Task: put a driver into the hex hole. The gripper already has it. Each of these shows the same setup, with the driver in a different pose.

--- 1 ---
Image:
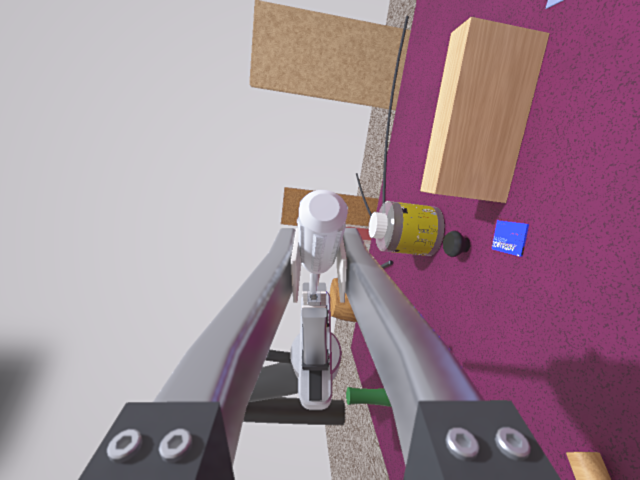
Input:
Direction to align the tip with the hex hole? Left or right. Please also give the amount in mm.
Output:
Right, 0.5 mm
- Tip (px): [313, 291]
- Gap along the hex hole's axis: 8.5 mm

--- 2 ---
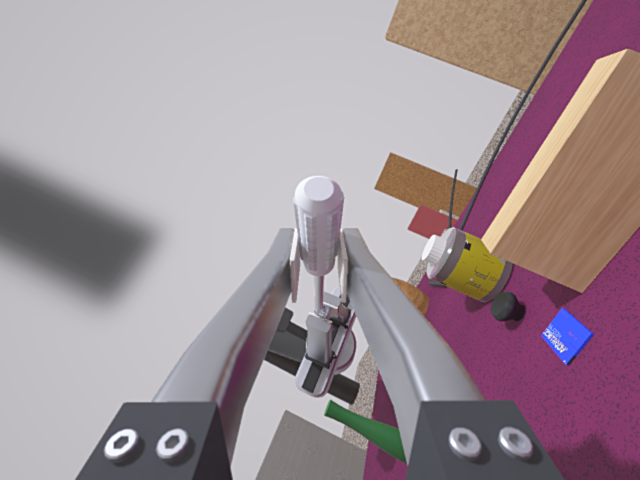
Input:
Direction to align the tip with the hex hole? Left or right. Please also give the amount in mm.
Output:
Right, 1.1 mm
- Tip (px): [318, 310]
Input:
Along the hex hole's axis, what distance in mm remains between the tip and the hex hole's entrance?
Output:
Unclear when looking along the axis: about 8 to 34 mm. A look from the side would help.

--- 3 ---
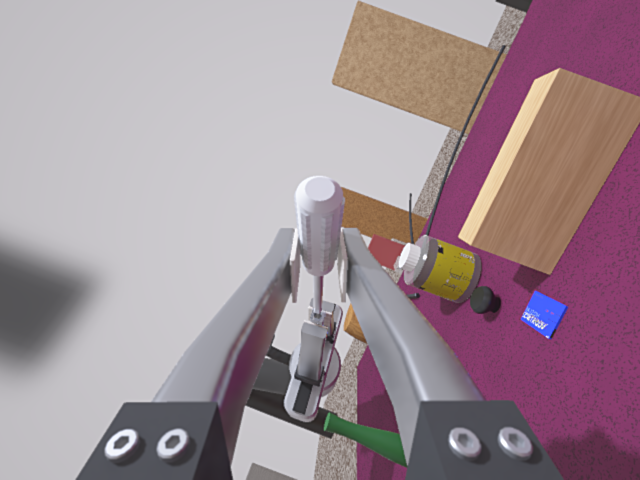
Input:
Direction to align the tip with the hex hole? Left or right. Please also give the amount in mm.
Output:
0.0 mm
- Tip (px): [317, 310]
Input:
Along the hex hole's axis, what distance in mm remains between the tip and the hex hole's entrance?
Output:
Unclear from this far: about 9 to 34 mm. A closer look would settle it.

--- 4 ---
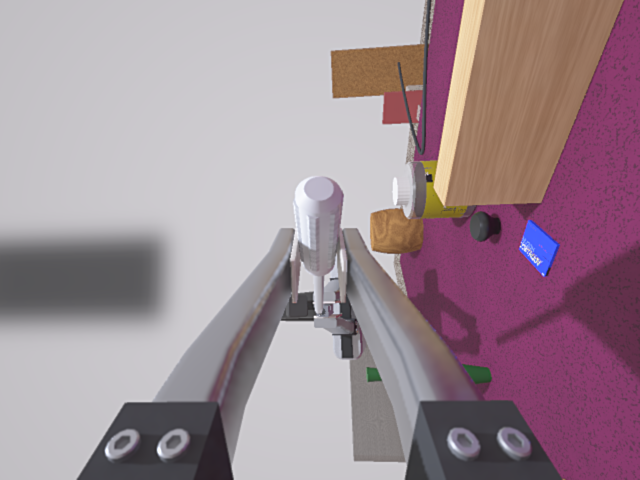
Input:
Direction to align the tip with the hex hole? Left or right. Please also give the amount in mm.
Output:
Left, 4.1 mm
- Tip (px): [319, 310]
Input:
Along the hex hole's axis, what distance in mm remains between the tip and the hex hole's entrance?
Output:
Unclear from this far: about 25 to 52 mm. A closer look would settle it.

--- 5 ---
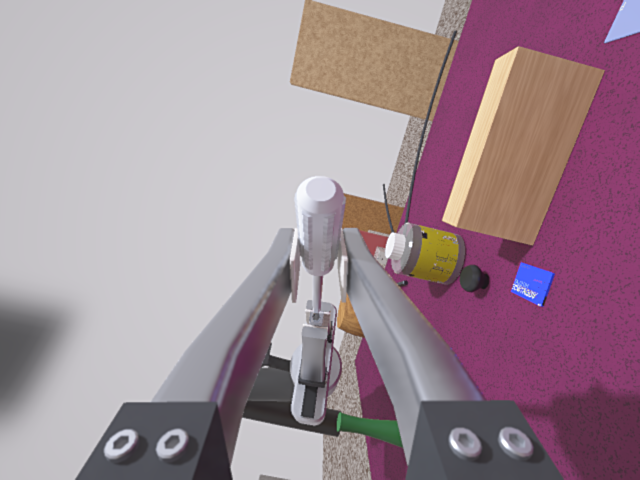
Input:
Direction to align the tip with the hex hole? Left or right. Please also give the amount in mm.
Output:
Left, 0.4 mm
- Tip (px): [316, 309]
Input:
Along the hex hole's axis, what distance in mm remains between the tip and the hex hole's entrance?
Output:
Unclear from this far: about 6 to 31 mm. A closer look would settle it.

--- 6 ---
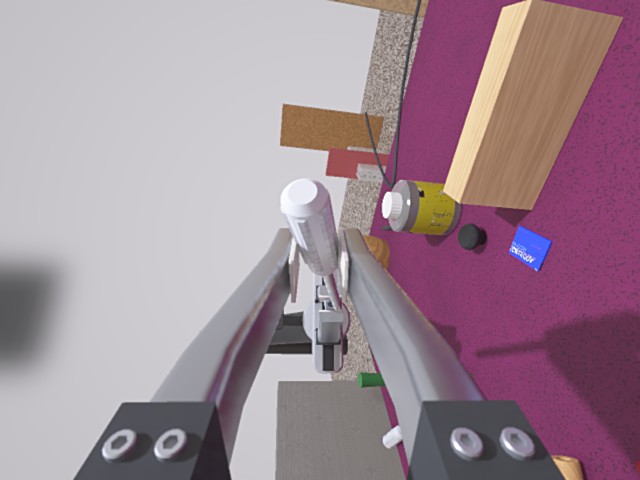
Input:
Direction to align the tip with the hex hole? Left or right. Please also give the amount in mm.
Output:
Left, 3.7 mm
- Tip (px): [337, 306]
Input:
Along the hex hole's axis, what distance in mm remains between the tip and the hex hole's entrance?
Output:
Unclear when looking along the axis: about 18 to 44 mm. A look from the side would help.

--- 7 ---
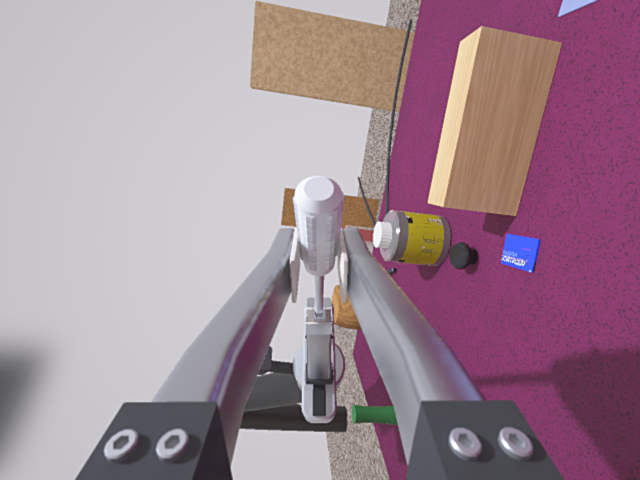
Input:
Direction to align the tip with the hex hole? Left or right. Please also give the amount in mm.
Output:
0.0 mm
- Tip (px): [318, 310]
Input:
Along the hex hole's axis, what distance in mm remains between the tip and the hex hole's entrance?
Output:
Unclear from this far: about 4 to 29 mm. A closer look would settle it.

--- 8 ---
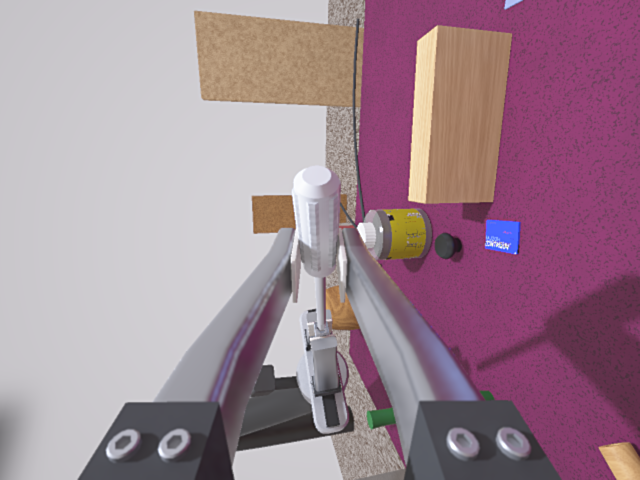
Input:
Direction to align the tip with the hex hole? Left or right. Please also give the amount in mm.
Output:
Left, 0.2 mm
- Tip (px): [321, 326]
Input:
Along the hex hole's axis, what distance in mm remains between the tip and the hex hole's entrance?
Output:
Unclear when looking along the axis: about 8 to 32 mm. A look from the side would help.
